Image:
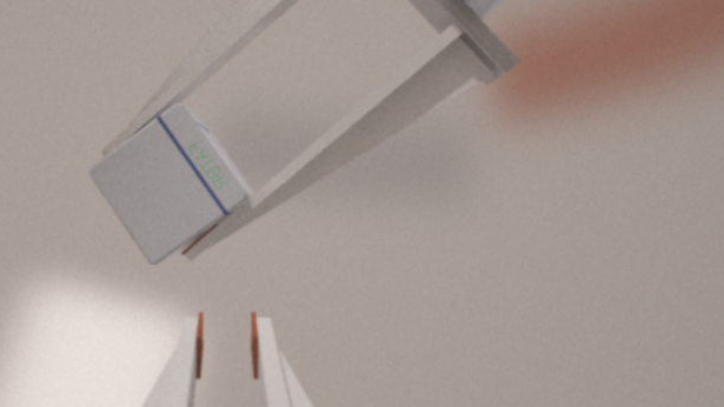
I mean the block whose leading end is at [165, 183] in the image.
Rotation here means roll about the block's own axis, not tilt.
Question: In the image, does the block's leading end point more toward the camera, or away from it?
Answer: toward
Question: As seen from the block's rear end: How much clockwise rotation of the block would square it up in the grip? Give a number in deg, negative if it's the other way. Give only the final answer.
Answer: 5
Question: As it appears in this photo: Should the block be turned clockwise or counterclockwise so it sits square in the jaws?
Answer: counterclockwise
